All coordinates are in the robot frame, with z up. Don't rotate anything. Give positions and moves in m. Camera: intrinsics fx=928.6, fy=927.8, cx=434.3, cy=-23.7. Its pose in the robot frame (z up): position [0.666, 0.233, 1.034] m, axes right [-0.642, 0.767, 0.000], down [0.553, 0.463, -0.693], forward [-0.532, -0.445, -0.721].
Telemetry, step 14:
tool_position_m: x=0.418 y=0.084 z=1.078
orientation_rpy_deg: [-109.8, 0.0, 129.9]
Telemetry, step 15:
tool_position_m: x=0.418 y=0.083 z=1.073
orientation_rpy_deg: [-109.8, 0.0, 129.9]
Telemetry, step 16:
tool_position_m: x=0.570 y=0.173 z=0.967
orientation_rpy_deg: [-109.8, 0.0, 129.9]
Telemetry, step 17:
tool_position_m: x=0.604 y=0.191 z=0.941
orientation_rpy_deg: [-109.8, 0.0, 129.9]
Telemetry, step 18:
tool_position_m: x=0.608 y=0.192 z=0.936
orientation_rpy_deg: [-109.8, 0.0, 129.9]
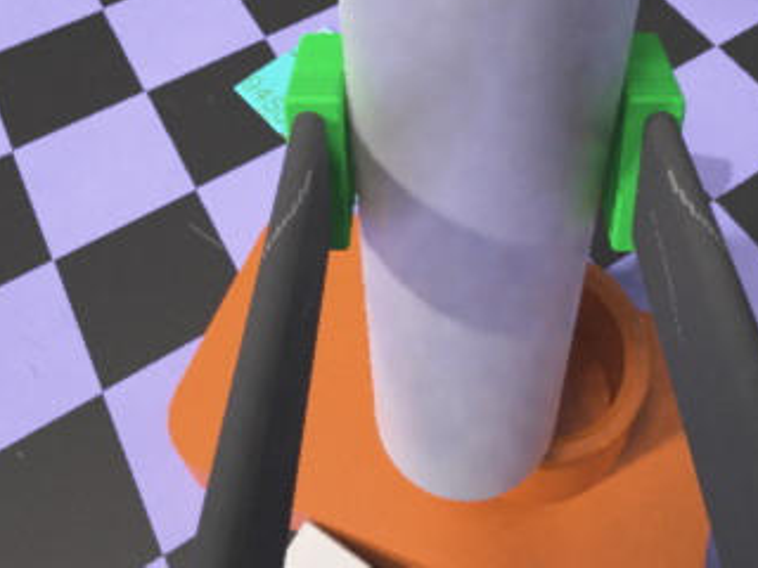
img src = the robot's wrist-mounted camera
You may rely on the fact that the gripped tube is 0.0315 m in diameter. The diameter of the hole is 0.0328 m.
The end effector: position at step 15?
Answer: x=0.418 y=0.083 z=1.073
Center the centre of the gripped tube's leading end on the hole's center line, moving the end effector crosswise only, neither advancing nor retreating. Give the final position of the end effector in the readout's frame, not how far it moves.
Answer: x=0.587 y=0.195 z=0.936
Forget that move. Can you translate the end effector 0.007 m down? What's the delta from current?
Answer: x=0.000 y=0.000 z=-0.007
